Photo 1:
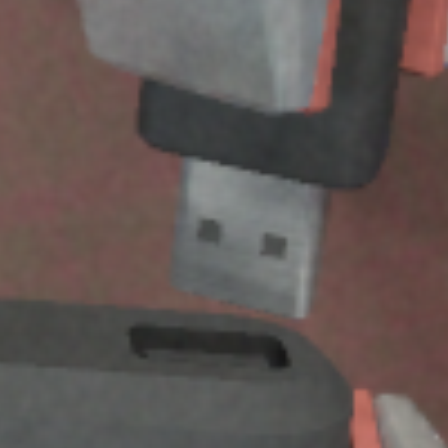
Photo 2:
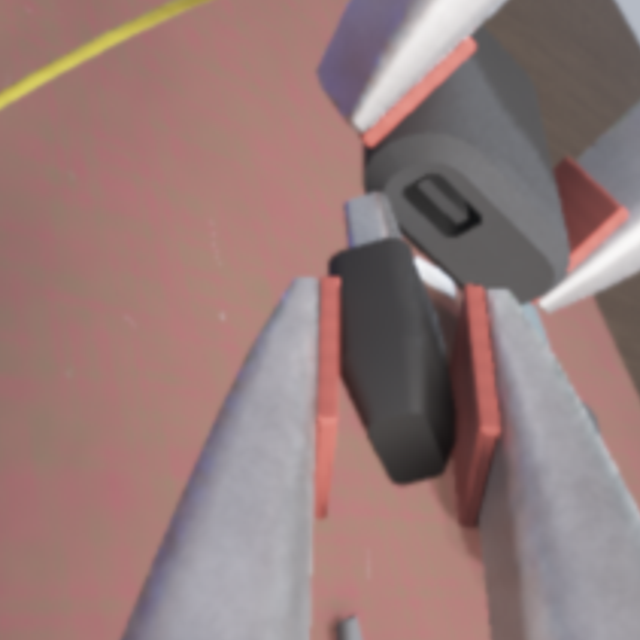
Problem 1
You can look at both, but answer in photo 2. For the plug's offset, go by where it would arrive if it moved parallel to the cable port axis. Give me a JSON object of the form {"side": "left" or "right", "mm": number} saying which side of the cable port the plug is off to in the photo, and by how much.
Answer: {"side": "left", "mm": 8}
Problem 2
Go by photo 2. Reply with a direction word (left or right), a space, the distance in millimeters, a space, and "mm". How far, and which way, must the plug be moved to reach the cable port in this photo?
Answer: right 8 mm
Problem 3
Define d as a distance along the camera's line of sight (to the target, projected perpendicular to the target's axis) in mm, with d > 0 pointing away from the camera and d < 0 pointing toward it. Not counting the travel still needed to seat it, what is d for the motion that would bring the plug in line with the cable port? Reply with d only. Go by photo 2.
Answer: -2
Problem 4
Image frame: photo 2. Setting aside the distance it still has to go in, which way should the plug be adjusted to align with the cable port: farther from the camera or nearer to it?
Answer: Nearer
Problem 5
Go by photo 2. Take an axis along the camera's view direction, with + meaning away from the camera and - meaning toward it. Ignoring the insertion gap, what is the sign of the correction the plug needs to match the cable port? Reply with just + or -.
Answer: -
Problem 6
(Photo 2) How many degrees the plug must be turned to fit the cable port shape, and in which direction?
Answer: 21° counterclockwise
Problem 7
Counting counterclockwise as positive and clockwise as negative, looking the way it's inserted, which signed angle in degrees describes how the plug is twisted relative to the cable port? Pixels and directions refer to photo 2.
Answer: -21°
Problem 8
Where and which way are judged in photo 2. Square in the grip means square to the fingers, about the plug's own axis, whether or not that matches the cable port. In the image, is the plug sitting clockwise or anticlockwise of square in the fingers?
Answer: anticlockwise
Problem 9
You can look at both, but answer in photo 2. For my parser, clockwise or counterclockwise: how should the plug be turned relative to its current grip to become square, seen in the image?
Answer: clockwise
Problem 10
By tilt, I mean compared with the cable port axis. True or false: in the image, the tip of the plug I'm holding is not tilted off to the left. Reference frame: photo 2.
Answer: False
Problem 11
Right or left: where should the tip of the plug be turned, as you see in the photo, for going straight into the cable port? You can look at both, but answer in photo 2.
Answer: right
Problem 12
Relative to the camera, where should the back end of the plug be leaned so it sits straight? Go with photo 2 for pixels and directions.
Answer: Away from the camera
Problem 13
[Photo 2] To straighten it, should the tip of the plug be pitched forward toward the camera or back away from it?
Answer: The tip should be pitched forward toward the camera.
